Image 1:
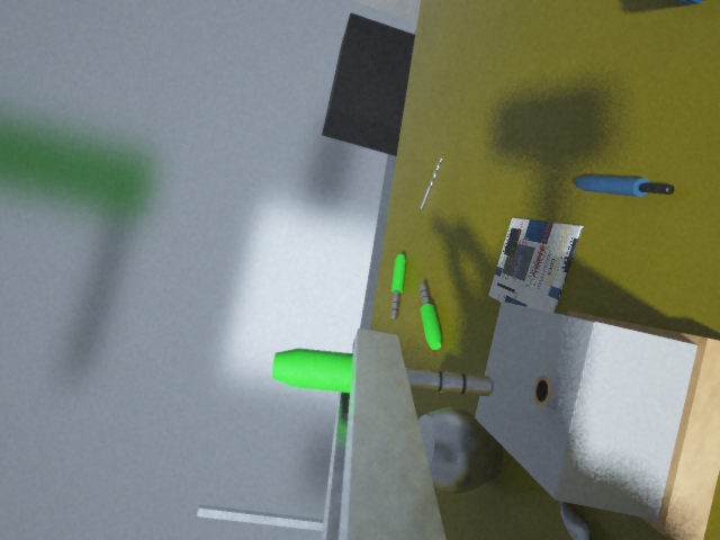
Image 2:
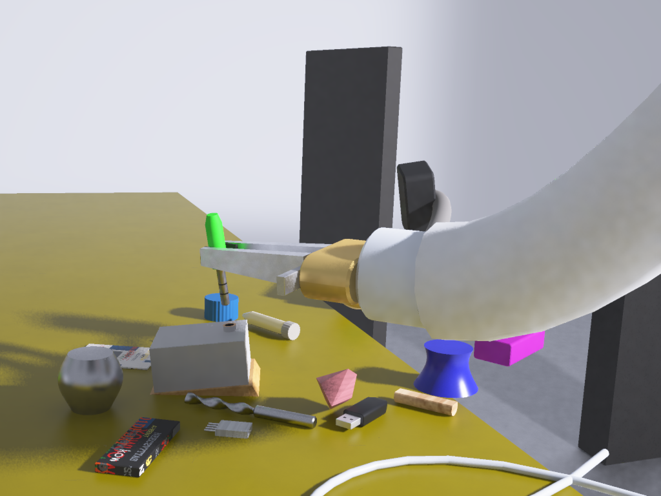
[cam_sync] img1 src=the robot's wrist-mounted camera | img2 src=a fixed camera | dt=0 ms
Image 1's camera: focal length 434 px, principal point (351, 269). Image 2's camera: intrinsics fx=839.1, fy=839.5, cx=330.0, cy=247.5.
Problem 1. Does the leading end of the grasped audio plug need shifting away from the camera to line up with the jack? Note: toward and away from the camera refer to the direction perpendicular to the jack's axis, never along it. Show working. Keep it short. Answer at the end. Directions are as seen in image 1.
Image 1: leading end at (490, 386), jack at (542, 390)
Image 2: leading end at (225, 304), jack at (229, 324)
Let g be the gap along the axis, d the offset away from image 1's camera, and s the offset downward in image 1
s ≈ 2.1 mm
In image 1 it looks 15.0 mm out along the axis: 0.87 g + 0.49 d = 15.0
In image 2 it looks -1.2 mm across the axis (right is positive): -0.99 d + 0.1 s = -1.2
Solving: g = 16.4 mm, d = 1.4 mm
Answer: No

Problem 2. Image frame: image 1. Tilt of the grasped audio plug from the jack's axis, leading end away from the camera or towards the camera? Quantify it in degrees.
Towards, 3°
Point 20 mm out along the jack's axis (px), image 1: (483, 378)
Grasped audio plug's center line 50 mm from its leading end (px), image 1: (336, 371)
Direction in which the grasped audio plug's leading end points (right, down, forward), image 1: [0.99, 0.10, 0.03]
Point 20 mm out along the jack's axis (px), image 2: (226, 298)
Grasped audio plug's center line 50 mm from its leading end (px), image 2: (216, 240)
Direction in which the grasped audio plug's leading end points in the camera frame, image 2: [0.10, 0.94, 0.32]
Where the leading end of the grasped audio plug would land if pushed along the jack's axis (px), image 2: (227, 325)
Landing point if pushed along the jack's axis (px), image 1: (538, 396)
